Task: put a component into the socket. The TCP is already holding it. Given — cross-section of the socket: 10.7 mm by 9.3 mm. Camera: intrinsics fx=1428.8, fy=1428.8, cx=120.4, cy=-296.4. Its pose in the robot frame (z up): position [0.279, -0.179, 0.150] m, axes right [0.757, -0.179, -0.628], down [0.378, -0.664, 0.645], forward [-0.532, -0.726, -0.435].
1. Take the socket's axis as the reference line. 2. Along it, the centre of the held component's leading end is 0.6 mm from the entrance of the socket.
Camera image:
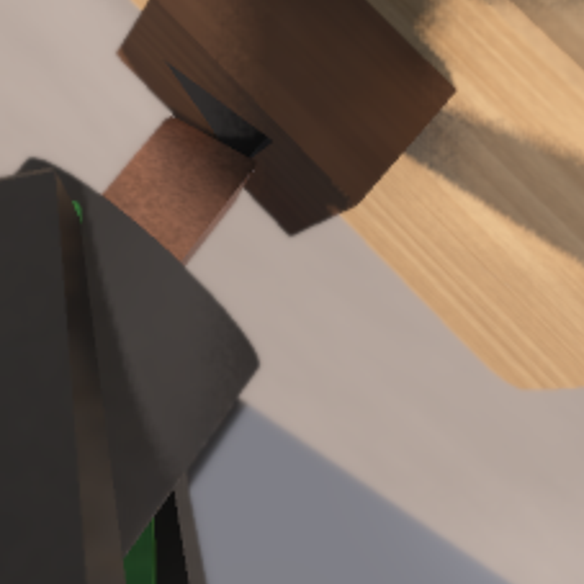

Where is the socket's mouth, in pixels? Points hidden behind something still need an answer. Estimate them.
(224, 122)

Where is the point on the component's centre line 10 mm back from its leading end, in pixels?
(136, 264)

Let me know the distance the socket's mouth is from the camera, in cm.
10.7 cm

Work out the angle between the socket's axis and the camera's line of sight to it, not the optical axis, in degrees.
74°

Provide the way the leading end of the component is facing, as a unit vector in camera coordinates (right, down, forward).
[0.64, -0.60, 0.48]

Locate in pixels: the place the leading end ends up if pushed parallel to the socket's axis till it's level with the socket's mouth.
(227, 152)

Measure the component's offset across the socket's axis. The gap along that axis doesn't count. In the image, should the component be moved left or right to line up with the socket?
Left

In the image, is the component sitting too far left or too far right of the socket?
Right

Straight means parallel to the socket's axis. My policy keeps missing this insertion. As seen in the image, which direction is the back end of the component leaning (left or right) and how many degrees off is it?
Right, 4 degrees

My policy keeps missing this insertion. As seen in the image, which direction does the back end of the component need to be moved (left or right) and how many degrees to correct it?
Left, 4 degrees

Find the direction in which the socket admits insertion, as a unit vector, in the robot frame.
[0.09, -0.04, -1.00]

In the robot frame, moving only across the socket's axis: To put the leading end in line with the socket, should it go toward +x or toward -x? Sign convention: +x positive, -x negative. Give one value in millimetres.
0.5

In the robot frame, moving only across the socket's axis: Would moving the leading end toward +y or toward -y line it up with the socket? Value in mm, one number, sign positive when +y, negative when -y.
5.1

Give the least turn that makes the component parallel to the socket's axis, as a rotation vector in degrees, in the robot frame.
[2, -5, 0]

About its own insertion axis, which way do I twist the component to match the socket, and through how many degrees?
Clockwise, through 8 degrees.

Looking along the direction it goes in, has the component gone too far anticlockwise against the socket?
Yes

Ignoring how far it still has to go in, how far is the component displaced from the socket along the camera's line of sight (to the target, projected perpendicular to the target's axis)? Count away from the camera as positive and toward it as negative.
+4.9 mm

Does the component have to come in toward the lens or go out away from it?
in

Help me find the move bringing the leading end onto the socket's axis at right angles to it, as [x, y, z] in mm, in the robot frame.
[0.5, 5.1, -0.2]
